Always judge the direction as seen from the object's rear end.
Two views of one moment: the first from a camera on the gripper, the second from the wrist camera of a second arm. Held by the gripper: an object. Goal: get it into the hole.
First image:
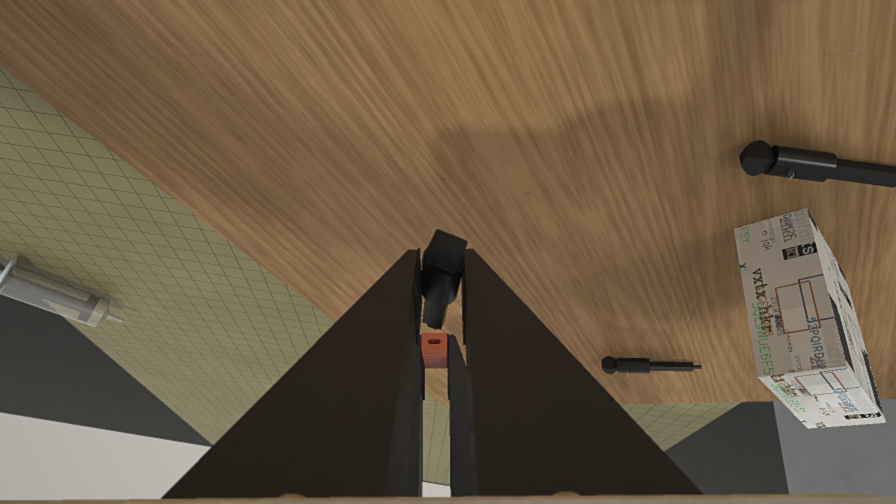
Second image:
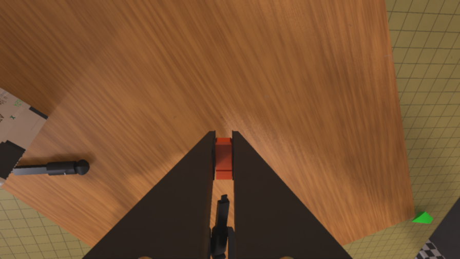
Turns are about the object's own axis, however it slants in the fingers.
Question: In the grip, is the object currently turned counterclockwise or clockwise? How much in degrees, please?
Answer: Clockwise, 23°

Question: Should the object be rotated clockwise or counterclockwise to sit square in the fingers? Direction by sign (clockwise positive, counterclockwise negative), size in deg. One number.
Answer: -23
